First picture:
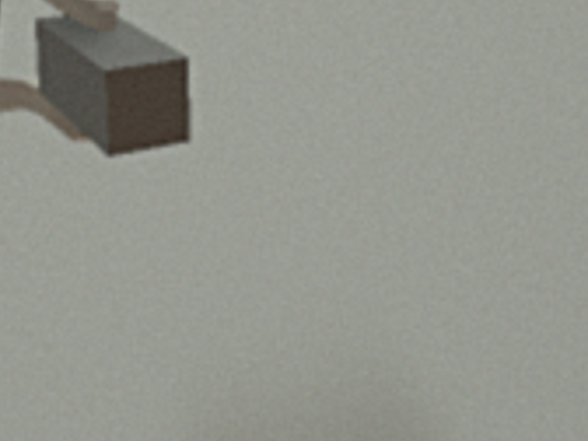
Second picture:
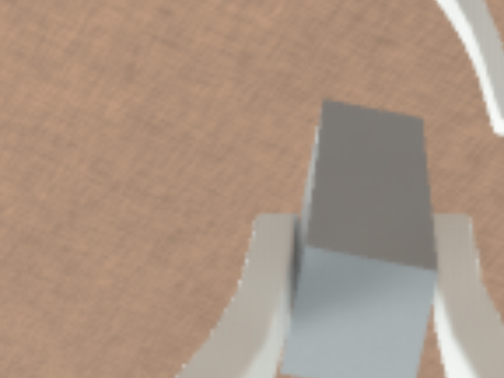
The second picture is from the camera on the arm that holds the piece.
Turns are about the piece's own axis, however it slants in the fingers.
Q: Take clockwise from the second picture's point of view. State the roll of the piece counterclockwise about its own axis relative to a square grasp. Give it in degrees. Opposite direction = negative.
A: -11
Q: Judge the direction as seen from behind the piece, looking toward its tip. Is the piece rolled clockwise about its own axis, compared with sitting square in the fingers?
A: yes
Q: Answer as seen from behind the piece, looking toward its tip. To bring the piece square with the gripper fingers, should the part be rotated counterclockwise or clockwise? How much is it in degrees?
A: 11° counterclockwise
